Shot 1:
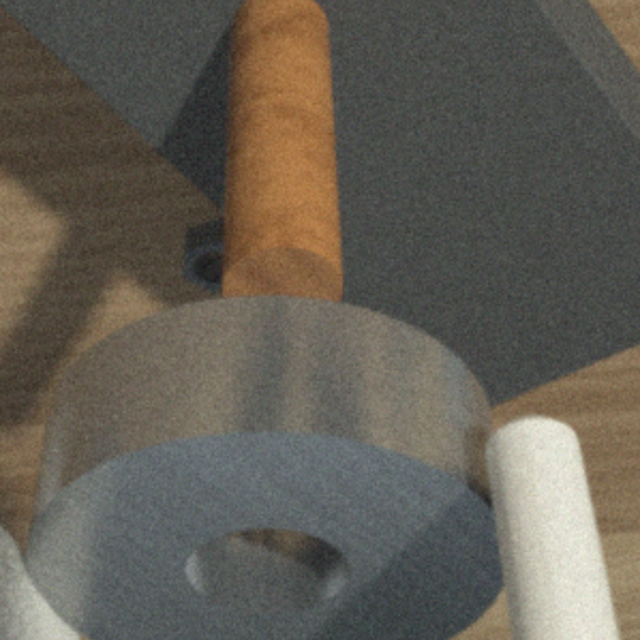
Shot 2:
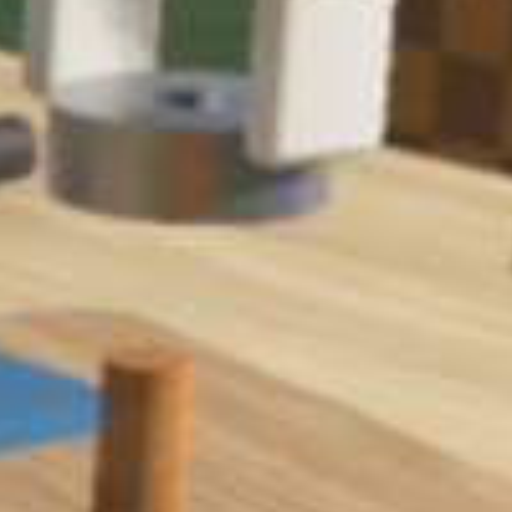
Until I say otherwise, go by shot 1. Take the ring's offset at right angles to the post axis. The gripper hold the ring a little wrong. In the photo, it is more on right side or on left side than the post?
Left side

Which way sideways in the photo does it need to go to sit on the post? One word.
right

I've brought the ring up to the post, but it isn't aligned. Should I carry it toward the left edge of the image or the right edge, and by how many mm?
The right edge, 1.2 mm

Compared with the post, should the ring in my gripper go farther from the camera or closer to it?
It should go farther from the camera.

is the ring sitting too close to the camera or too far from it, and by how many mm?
too close to the camera, 4.3 mm
